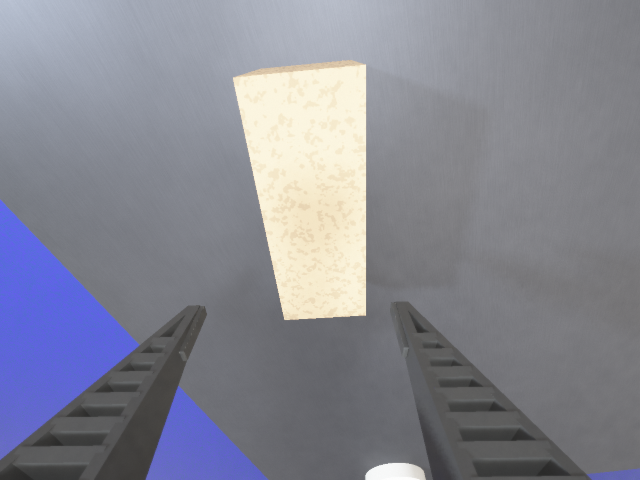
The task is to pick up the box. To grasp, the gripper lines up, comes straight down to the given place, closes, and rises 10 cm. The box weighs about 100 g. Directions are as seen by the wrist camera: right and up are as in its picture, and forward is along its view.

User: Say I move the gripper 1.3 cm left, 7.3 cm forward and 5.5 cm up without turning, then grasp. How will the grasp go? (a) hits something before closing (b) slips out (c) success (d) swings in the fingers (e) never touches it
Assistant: a

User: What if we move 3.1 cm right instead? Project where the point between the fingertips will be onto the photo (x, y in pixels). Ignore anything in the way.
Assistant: (385, 307)

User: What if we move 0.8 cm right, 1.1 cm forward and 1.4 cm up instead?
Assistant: (320, 265)

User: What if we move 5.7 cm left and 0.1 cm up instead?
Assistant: (137, 306)

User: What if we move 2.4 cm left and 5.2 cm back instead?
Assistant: (144, 372)

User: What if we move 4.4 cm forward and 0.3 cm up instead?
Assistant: (304, 281)

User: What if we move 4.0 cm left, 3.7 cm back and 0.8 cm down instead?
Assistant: (115, 378)

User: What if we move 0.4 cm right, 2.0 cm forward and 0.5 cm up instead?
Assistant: (309, 285)

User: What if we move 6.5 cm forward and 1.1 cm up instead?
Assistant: (306, 263)
